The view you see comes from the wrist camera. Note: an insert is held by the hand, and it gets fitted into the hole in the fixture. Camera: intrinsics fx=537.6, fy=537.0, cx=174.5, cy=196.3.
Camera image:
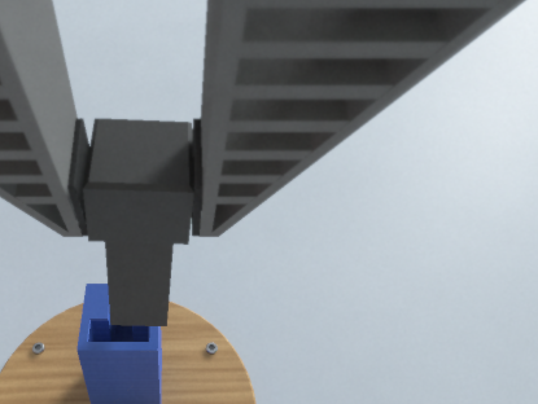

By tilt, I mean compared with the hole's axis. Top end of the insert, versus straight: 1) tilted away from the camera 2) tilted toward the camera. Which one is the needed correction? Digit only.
1

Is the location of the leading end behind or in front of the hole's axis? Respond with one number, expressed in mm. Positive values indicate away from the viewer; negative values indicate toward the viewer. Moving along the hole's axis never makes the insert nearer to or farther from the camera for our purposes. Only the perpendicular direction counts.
-2.3

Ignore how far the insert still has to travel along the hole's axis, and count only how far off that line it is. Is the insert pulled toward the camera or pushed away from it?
pulled

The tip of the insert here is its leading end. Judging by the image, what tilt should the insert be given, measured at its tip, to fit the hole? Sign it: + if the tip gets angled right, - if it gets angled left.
3°

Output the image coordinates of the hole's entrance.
[120, 315]

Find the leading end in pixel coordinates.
[140, 303]

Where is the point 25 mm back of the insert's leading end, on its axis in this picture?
[140, 248]

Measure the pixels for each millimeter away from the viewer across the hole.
2.9

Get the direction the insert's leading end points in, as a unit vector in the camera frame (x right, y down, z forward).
[-0.05, 0.69, 0.73]

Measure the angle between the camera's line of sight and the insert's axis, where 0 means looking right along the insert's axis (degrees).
32

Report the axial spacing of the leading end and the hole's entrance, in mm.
8.2

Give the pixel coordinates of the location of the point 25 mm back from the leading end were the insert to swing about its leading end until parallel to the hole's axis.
[135, 246]

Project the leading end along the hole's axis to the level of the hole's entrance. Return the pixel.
[141, 319]
